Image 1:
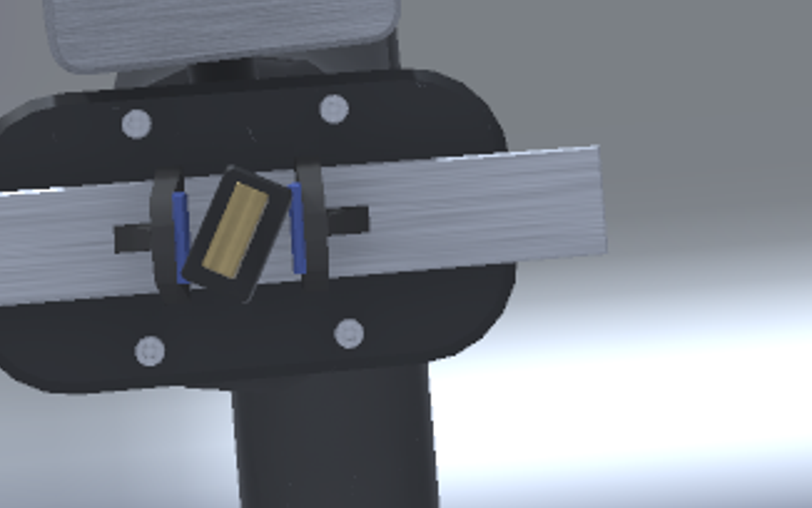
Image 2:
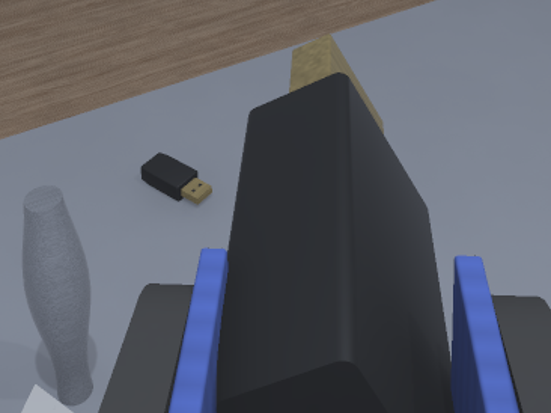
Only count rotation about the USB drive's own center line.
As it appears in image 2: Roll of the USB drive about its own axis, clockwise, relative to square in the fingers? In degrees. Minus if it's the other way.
-27
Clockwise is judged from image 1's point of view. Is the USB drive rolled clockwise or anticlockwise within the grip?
clockwise
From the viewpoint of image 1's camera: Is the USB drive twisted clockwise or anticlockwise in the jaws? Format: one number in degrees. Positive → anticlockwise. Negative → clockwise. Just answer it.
-27
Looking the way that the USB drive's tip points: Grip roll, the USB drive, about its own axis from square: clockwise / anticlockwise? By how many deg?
27° anticlockwise
